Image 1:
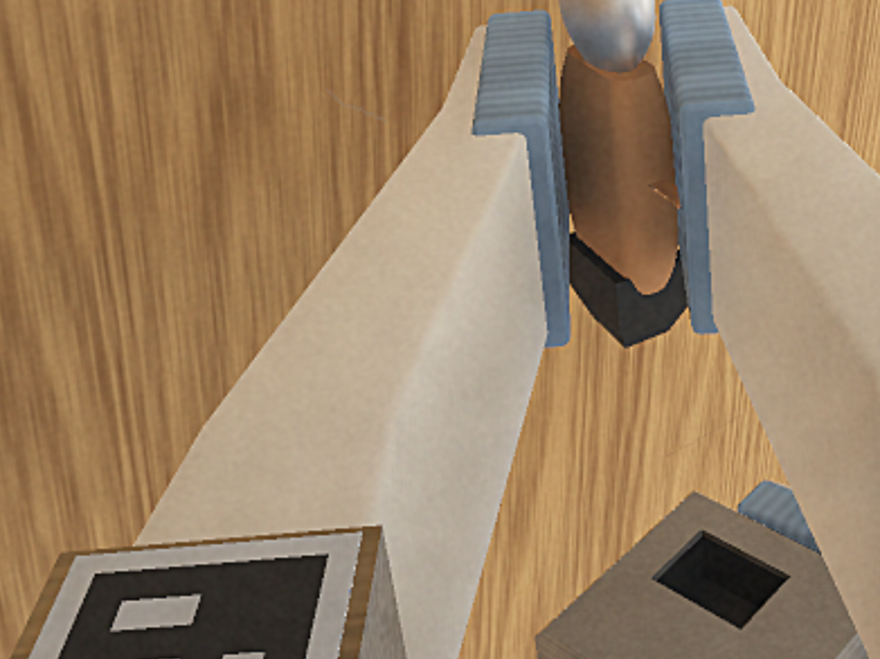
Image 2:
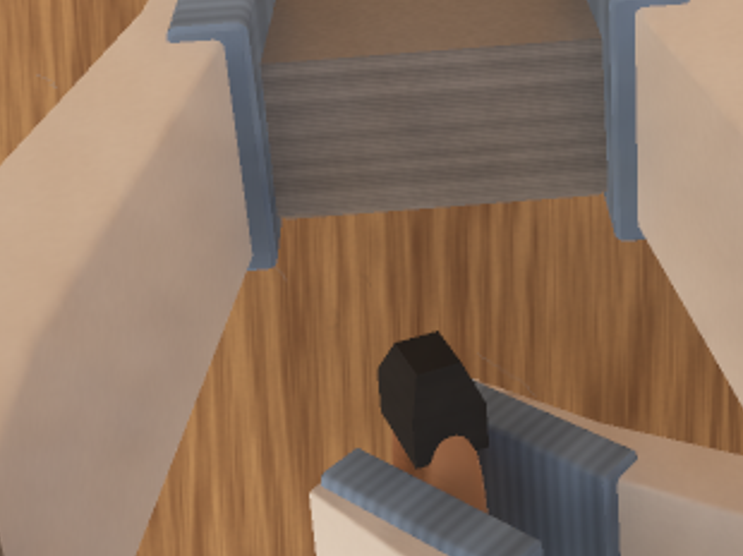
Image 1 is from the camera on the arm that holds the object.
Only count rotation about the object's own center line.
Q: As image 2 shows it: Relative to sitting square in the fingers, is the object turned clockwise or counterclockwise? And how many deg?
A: clockwise, 28 deg
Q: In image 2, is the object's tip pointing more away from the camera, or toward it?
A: toward
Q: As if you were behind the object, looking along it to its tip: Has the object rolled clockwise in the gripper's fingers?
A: no
